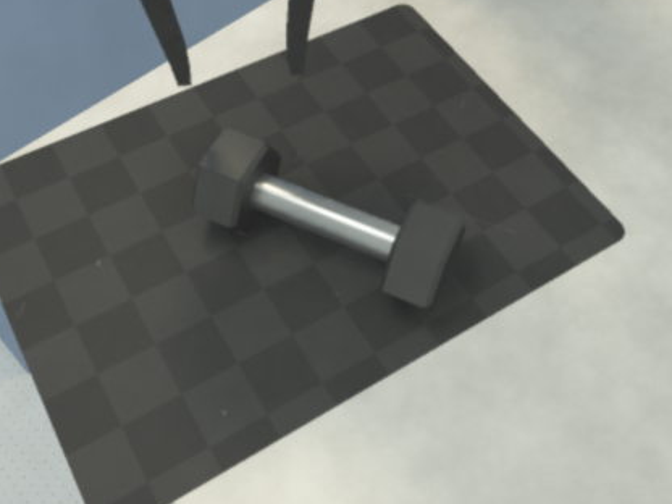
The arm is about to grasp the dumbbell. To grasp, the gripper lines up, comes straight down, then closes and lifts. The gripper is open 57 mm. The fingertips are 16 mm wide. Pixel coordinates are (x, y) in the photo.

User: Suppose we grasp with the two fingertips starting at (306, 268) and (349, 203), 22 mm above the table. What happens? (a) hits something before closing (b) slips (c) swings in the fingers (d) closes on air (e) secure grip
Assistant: e
